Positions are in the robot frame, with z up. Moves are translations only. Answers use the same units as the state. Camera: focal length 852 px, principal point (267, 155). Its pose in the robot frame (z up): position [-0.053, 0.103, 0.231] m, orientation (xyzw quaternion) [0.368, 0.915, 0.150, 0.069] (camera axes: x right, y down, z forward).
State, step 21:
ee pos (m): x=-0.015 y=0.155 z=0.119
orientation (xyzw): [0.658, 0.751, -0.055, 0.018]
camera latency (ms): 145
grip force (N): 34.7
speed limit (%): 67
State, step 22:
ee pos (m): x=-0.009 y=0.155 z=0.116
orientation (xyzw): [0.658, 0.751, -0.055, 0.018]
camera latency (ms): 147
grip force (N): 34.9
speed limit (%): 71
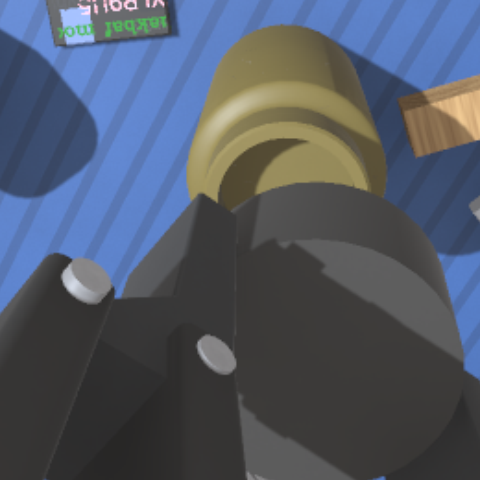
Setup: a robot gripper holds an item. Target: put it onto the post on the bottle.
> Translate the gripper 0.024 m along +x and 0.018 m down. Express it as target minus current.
x=0.024 y=0.000 z=-0.018

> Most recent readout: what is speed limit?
71%

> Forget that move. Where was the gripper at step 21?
x=-0.015 y=0.155 z=0.119

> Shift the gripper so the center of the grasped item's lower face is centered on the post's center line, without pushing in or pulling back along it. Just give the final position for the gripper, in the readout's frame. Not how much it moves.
x=-0.004 y=0.153 z=0.116
